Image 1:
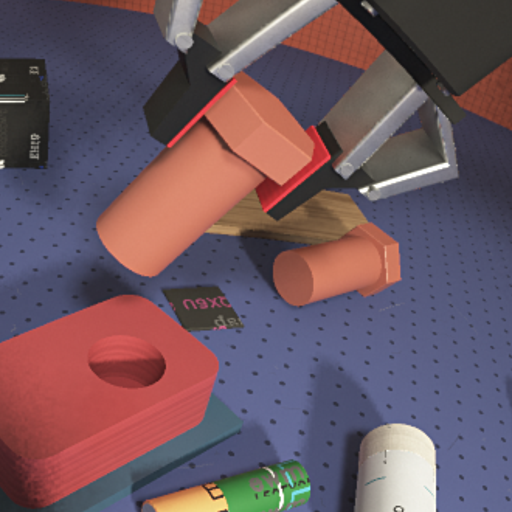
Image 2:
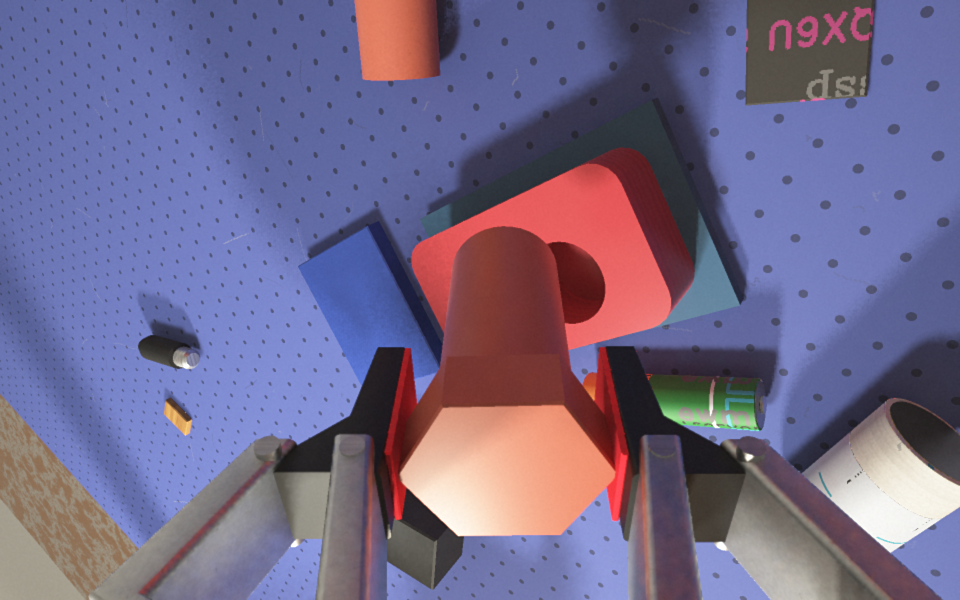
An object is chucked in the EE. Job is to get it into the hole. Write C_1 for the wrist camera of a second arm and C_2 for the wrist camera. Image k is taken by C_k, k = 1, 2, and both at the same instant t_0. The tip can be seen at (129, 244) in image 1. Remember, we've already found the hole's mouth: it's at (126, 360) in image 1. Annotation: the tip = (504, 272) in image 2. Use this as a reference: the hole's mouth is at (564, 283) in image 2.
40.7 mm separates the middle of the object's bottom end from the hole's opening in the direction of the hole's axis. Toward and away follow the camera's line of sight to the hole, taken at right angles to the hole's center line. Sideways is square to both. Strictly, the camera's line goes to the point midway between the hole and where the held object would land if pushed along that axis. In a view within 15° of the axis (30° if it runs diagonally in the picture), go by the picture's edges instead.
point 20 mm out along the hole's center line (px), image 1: (133, 320)
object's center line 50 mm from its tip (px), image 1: (224, 153)
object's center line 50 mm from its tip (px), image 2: (505, 394)
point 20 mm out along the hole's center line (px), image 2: (537, 305)
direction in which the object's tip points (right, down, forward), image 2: [0.03, -0.56, 0.83]
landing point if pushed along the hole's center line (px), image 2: (565, 232)
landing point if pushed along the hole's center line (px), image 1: (117, 329)
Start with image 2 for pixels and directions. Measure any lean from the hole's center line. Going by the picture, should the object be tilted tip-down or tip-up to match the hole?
tip-down
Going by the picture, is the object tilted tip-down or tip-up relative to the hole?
tip-up
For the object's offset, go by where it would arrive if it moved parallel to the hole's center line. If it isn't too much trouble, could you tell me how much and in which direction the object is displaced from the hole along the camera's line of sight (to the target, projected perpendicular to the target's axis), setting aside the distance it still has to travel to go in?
12.5 mm toward the camera
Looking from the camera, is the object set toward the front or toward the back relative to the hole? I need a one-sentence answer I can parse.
It is set toward the front.
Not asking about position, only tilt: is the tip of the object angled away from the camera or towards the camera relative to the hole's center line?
away
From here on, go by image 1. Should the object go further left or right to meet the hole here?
right
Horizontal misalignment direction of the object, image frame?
left
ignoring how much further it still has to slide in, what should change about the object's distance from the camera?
make it closer
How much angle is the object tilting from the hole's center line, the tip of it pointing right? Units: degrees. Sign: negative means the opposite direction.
-31.3
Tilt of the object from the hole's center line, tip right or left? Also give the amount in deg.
left, 31.3°
